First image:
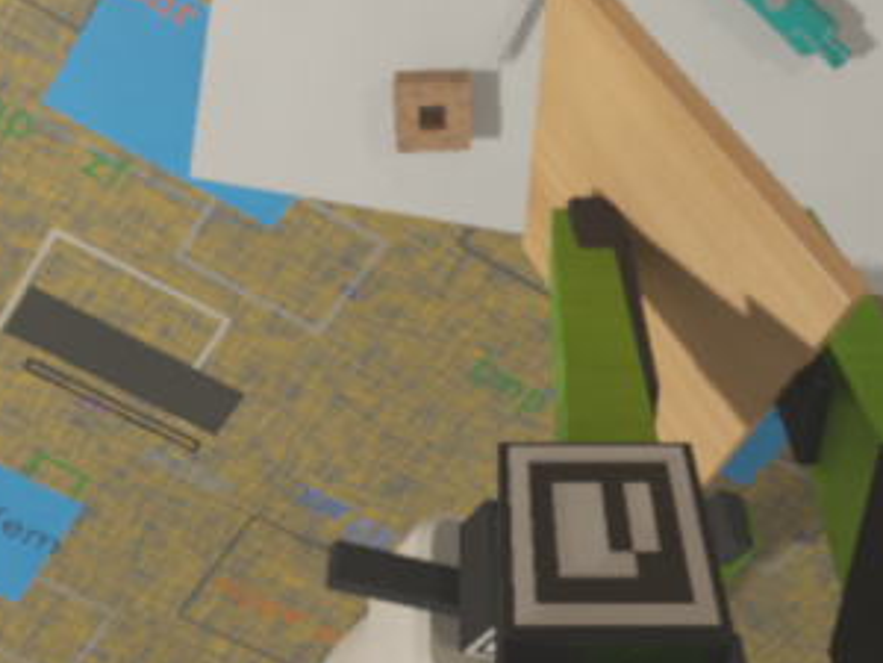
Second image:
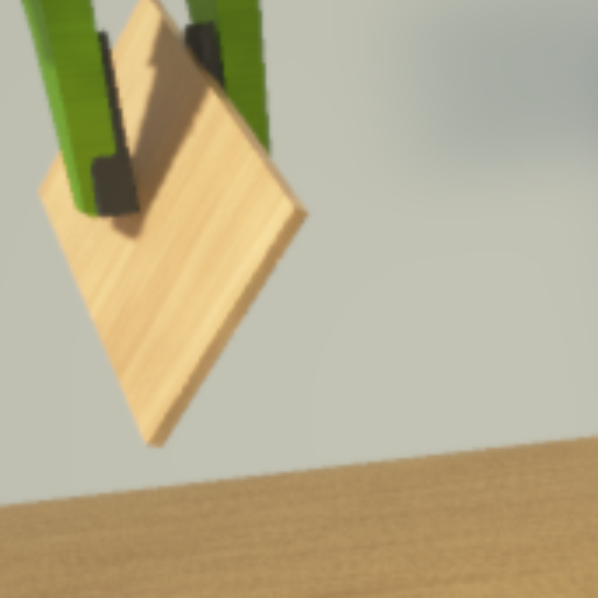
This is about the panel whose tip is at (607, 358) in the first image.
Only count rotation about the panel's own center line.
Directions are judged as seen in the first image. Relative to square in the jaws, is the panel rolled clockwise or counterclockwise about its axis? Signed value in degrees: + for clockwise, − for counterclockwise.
-31
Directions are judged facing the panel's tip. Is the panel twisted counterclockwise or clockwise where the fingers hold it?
clockwise
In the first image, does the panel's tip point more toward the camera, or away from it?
away
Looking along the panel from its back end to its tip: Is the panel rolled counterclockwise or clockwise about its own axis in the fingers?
counterclockwise
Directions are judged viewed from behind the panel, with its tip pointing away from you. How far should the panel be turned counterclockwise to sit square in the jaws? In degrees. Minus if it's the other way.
-31
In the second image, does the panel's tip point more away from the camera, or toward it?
toward
